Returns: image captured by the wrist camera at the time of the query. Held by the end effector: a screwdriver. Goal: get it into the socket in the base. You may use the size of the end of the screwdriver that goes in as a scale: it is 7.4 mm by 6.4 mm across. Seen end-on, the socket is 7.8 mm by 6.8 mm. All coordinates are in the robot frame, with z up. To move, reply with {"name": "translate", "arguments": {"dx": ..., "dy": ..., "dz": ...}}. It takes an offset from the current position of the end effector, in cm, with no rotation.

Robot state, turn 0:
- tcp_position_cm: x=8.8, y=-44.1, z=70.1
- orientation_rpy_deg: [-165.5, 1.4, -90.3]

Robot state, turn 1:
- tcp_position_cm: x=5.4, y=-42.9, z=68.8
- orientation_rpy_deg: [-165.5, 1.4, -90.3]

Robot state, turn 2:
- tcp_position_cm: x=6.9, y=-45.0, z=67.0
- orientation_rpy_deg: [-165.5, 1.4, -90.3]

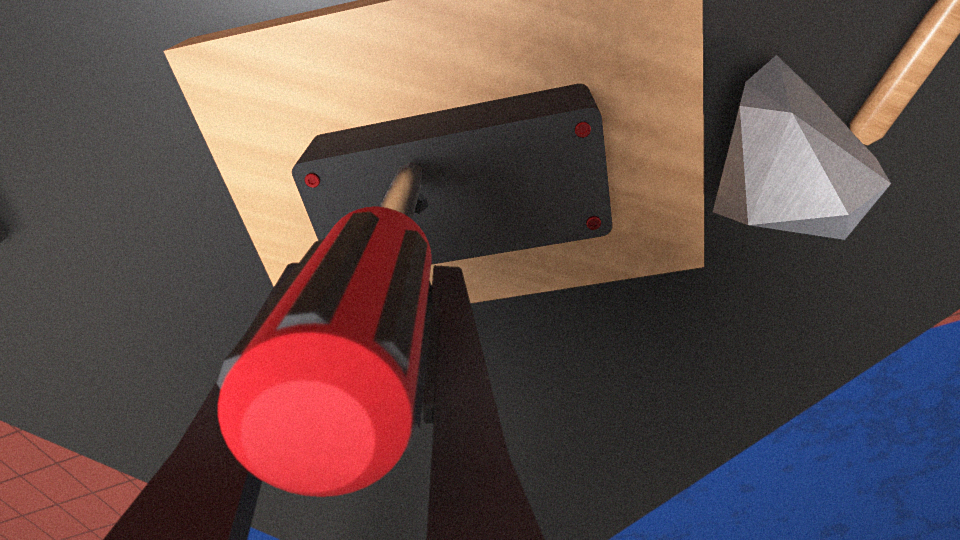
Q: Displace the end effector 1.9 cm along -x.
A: {"name": "translate", "arguments": {"dx": -1.9, "dy": 0.0, "dz": 0.0}}
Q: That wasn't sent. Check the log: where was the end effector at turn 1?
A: x=5.4, y=-42.9, z=68.8
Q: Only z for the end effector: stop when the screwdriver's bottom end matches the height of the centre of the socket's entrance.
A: {"name": "translate", "arguments": {"dx": 0.0, "dy": 0.0, "dz": -0.3}}
